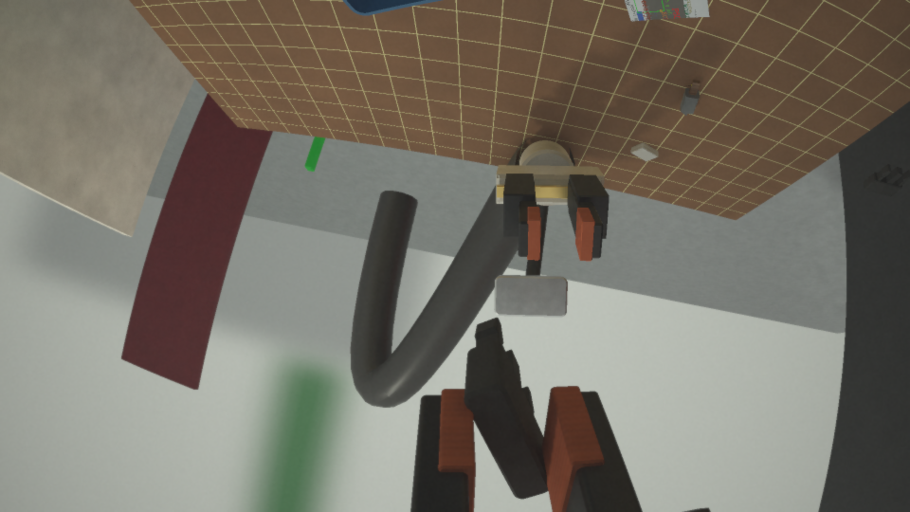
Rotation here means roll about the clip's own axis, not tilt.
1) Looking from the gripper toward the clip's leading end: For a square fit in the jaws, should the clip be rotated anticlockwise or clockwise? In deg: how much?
24° clockwise
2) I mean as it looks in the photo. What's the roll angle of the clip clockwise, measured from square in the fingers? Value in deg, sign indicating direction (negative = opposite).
-24
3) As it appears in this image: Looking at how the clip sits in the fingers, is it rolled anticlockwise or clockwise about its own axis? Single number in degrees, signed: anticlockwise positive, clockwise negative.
24
